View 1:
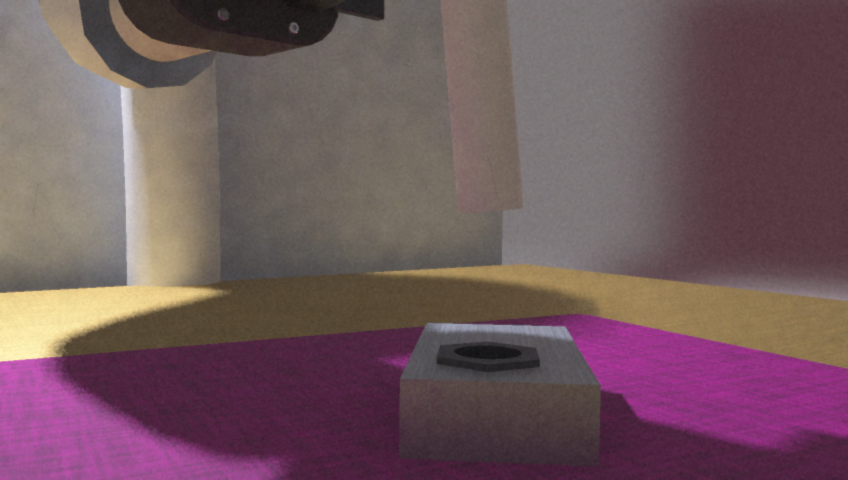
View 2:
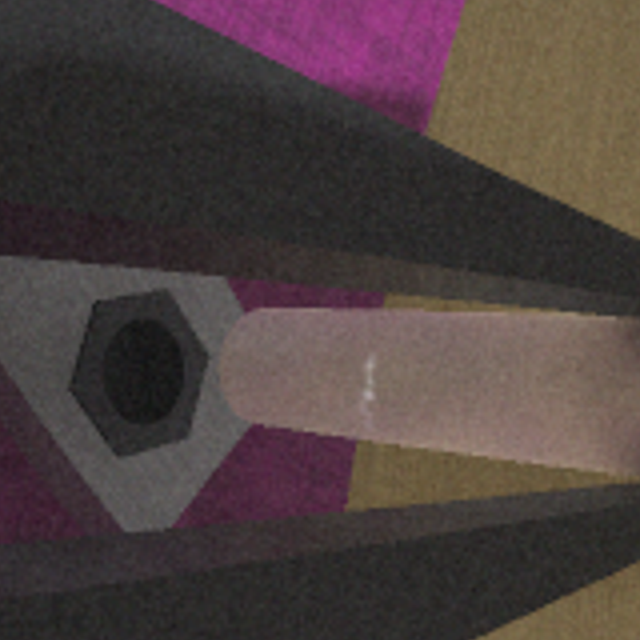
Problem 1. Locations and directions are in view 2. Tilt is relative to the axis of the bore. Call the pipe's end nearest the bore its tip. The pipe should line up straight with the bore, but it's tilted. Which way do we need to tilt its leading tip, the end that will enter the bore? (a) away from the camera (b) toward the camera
b
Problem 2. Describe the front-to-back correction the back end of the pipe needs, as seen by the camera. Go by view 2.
Leaning away from the camera
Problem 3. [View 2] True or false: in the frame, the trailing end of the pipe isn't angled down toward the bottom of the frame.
False
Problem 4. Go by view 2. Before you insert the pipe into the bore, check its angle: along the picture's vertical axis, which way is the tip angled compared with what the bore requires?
Up
